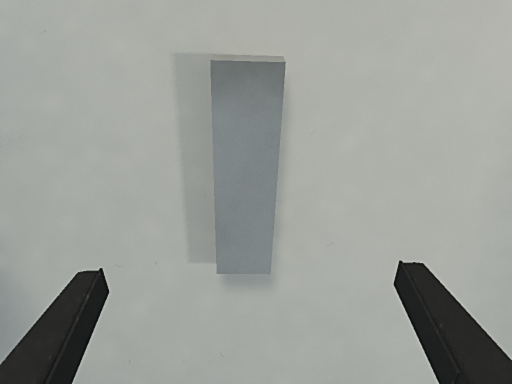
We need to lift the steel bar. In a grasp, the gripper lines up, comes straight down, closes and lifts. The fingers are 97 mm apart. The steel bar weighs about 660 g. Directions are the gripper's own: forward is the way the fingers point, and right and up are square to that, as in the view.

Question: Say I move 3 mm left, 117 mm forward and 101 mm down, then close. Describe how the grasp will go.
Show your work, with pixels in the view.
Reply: Open fingertips: [181, 265] and [312, 261]
Their height above the table: 5 mm
Way in: clear.
The fingers overlap it by 10 mm from their tips.
Width at the pads: 38 mm
Once gripped, the pads press on it head-on.
Weight: about 660 g
Center of mass: [245, 179], 72 mm horizontally from the middle of where it's gripped
That's more twist than the pads can resist.
Answer: It swings in the fingers, since they grip too far from its center of mass.

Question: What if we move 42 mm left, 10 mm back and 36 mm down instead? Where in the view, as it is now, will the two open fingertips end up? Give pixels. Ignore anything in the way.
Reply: [1, 376] and [270, 367]

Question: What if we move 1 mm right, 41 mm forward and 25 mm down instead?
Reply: [147, 254] and [357, 249]
